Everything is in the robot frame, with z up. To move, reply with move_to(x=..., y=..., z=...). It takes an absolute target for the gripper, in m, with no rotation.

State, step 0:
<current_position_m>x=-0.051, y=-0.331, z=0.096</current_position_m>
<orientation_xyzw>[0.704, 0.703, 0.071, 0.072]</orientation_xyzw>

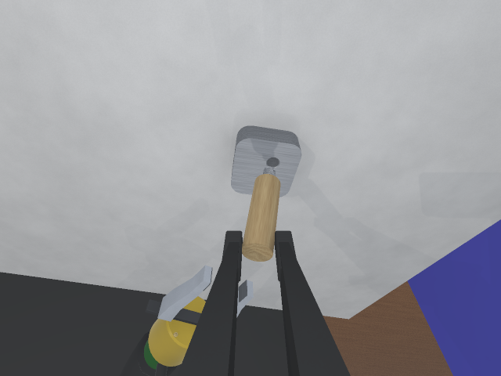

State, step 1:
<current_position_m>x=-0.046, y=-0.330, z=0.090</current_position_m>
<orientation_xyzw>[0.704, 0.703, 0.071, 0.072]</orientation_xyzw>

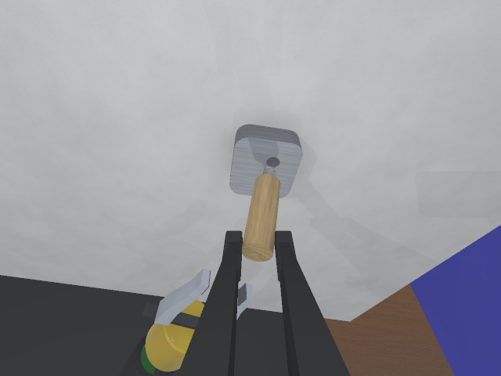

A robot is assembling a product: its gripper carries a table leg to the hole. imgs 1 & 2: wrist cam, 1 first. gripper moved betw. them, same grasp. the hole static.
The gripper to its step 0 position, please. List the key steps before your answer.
Now at x=-0.046, y=-0.330, z=0.090
Move by x=-0.005, y=-0.001, z=0.006
x: -0.046 - 0.005 = -0.051
y: -0.330 - 0.001 = -0.331
z: 0.090 + 0.006 = 0.096
Answer: move_to(x=-0.051, y=-0.331, z=0.096)
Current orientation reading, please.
[0.704, 0.703, 0.071, 0.072]
